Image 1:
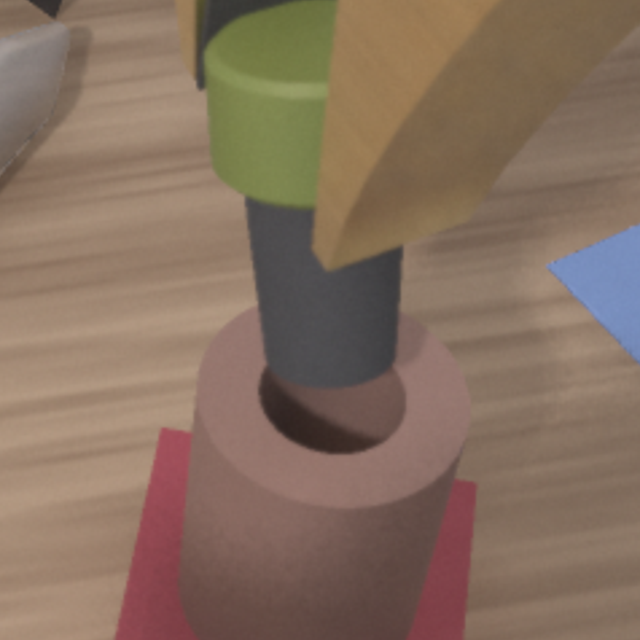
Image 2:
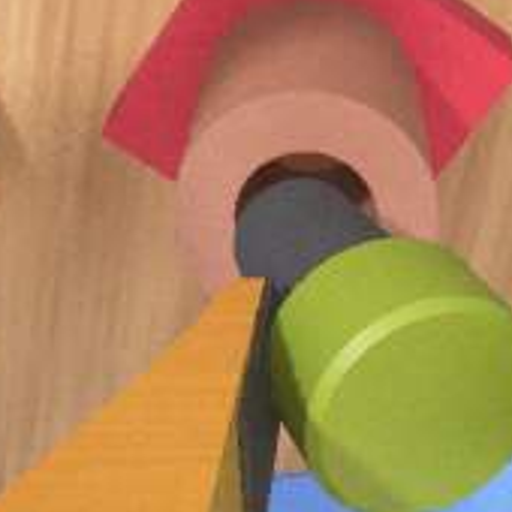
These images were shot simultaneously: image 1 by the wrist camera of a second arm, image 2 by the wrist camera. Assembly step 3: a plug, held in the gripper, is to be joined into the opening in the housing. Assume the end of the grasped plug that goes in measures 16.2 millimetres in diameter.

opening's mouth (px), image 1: (332, 394)
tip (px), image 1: (330, 352)
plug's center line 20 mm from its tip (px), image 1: (324, 188)
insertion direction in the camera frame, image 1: [0.04, 0.65, 0.76]
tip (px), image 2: (295, 238)
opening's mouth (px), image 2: (306, 219)
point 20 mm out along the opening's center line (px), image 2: (303, 298)
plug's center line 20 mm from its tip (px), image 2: (363, 327)
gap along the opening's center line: 9.7 mm
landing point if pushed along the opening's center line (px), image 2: (297, 203)
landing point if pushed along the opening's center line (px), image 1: (320, 406)
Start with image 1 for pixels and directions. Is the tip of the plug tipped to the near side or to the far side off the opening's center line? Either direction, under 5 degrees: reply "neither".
near side
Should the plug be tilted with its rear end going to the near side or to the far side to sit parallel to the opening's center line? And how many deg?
18 degrees to the near side
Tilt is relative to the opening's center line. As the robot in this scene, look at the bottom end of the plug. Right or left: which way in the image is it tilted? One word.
right
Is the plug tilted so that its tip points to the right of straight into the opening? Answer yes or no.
yes
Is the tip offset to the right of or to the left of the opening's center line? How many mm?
1.0 mm left
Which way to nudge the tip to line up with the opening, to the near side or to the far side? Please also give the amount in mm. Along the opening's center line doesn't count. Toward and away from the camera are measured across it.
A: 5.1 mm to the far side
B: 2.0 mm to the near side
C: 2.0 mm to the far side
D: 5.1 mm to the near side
C
